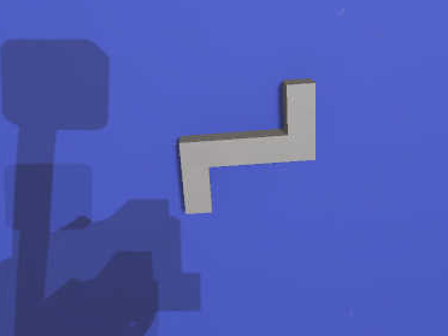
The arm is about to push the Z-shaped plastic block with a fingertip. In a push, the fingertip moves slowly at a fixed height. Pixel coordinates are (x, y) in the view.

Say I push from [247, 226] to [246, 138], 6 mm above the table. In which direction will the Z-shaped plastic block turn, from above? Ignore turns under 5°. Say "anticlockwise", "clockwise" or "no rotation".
no rotation
